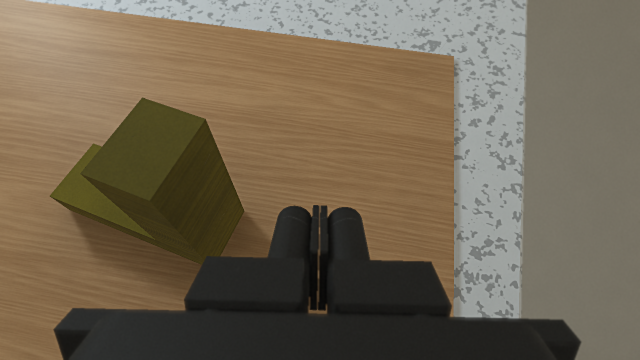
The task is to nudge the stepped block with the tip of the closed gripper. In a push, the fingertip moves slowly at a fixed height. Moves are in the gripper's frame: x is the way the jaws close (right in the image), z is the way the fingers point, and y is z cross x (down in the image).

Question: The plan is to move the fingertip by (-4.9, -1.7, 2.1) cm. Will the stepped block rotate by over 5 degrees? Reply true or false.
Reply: true
